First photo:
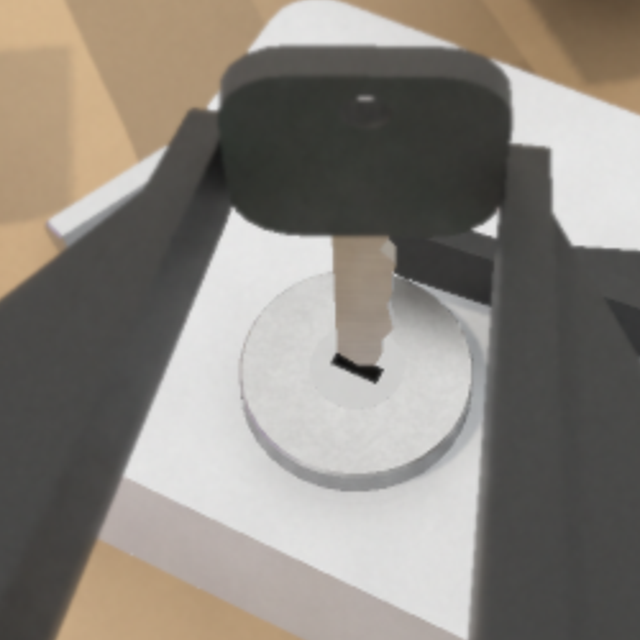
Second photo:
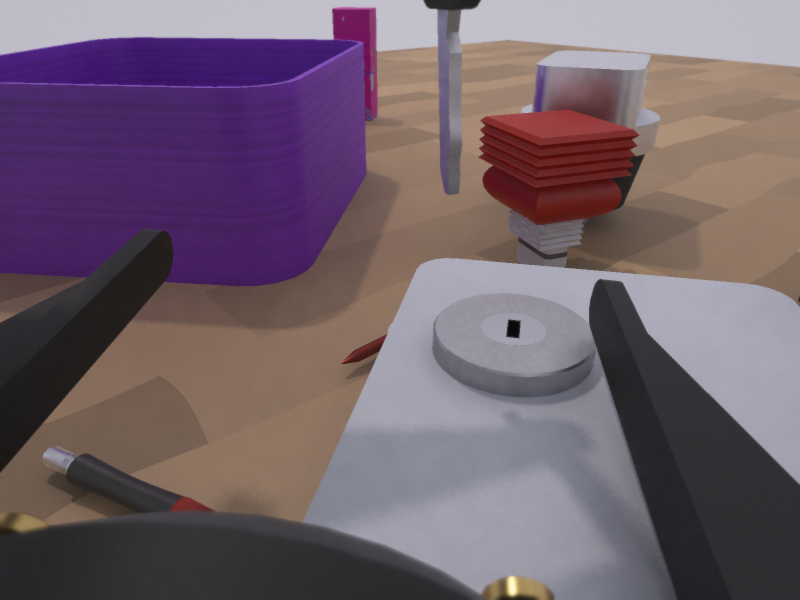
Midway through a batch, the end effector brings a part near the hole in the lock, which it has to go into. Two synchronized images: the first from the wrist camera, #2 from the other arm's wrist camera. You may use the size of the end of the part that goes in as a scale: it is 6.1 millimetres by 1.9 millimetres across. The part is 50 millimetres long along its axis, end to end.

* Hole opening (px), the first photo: (357, 366)
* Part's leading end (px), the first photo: (367, 356)
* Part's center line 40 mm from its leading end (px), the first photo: (366, 135)
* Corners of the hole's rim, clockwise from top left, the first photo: (338, 349), (384, 369), (376, 384), (329, 363)
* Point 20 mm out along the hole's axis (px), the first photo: (359, 284)
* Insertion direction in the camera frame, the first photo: [-0.05, 0.56, 0.83]
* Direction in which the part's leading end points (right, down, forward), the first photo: [-0.03, 0.52, 0.85]
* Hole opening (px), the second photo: (513, 328)
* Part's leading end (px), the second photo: (451, 192)
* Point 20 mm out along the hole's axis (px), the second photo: (523, 228)
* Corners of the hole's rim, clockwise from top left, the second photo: (508, 319), (520, 320), (519, 338), (506, 337)
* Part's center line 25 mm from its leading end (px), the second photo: (449, 22)
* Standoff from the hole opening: 28 mm
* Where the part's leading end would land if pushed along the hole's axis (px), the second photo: (445, 339)
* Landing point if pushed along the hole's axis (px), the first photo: (362, 465)

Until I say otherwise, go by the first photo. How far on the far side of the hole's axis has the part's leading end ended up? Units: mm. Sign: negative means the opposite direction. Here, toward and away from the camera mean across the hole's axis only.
-14

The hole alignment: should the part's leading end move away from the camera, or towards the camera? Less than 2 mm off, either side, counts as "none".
Away

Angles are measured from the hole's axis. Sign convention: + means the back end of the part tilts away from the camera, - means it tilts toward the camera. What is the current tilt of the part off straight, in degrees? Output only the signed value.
-3

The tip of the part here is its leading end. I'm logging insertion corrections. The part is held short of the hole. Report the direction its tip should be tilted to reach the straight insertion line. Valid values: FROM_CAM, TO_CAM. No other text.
TO_CAM

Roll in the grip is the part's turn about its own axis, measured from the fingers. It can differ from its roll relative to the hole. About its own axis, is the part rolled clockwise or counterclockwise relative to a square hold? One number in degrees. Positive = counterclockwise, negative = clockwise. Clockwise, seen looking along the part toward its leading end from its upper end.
7

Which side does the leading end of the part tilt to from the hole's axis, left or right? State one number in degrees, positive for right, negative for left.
1

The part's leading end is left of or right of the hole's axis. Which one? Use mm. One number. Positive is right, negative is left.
1

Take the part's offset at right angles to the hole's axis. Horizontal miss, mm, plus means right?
1 mm

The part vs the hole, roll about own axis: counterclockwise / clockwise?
Counterclockwise

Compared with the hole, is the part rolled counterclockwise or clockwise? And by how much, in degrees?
Counterclockwise, 25 degrees

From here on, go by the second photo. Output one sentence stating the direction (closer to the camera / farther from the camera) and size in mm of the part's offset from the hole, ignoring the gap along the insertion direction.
The part is 6 mm closer to the camera.

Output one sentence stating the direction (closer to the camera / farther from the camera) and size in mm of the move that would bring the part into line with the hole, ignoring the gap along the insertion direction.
Move it 6 mm farther from the camera.
